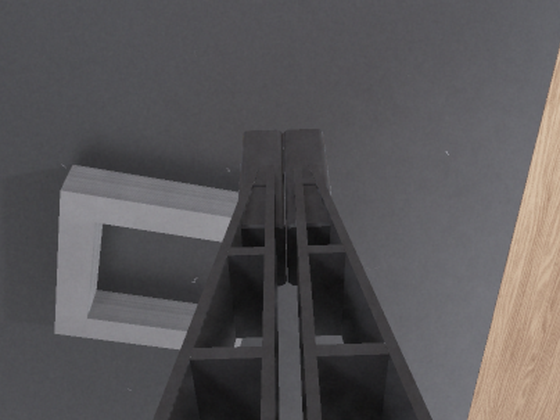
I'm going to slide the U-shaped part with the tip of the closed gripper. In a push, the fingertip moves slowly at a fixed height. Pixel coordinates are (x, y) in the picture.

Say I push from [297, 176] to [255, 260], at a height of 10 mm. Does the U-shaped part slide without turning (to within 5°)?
No
